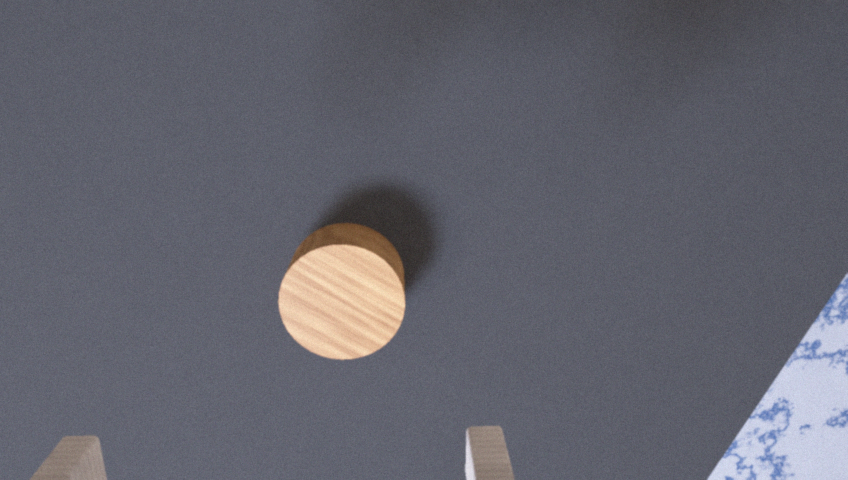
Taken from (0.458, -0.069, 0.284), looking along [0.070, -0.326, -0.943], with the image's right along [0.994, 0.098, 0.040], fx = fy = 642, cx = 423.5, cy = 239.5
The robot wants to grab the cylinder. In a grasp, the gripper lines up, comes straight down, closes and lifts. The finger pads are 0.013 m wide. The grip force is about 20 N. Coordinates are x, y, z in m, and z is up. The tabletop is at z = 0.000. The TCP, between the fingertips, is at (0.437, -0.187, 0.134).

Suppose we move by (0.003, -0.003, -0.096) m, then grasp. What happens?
The fingers miss it, and close on air.

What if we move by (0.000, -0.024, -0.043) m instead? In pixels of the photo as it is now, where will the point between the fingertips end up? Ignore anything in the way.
(304, 432)

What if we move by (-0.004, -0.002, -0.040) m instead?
(293, 382)

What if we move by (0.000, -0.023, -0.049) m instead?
(306, 421)

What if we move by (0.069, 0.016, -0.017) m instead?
(526, 387)
